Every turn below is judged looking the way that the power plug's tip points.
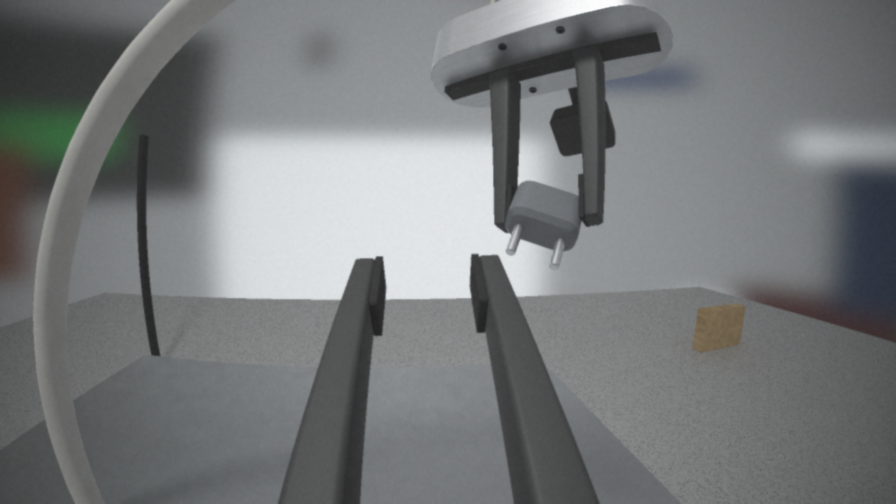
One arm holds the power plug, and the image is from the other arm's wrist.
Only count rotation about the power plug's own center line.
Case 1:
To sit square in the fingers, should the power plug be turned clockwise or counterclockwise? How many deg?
clockwise, 30.7°
